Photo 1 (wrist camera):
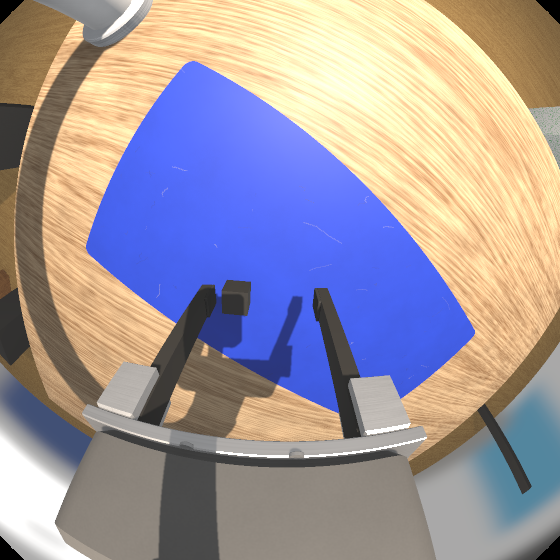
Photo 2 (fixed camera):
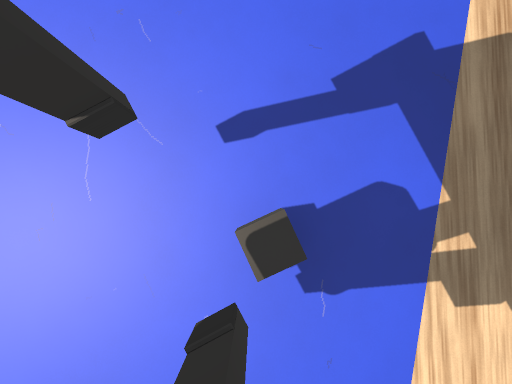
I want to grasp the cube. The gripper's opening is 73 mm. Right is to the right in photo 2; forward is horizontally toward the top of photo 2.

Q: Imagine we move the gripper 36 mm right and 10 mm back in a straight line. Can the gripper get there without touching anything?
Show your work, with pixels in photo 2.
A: Path of the gripper's tip: (166, 220) to (269, 248)
Height above the table: 58 mm to 58 mm
Nothing is in the way.
Answer: Yes.
